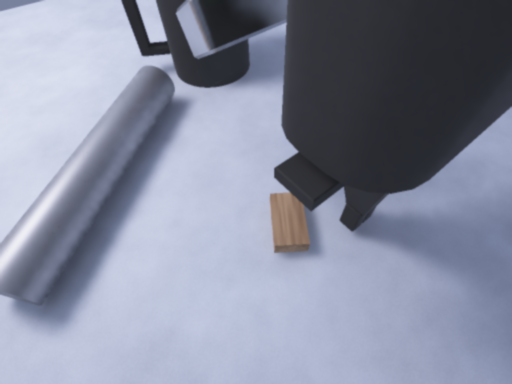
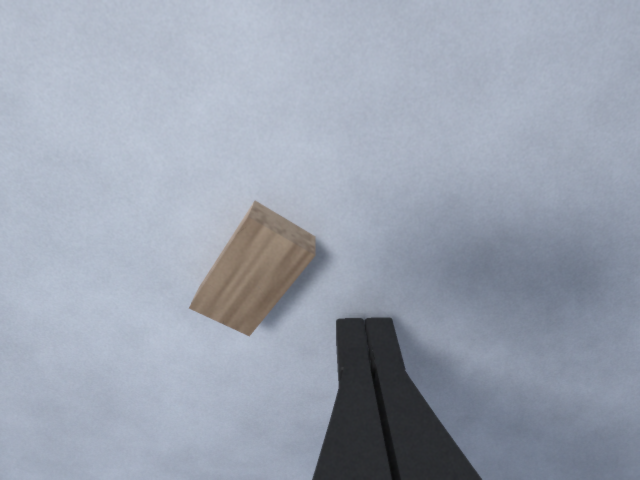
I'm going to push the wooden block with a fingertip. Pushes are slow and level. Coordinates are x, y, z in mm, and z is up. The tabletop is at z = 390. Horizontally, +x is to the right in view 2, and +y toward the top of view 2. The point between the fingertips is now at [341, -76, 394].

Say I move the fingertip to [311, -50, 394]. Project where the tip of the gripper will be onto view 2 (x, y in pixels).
[268, 266]

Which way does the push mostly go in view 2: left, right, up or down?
left

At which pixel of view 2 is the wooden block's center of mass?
[252, 272]

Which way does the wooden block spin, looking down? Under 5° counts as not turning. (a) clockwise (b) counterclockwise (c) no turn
b

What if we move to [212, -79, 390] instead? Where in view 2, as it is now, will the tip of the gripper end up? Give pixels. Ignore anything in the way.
[0, 327]

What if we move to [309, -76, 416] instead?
[260, 383]

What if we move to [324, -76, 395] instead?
[314, 330]
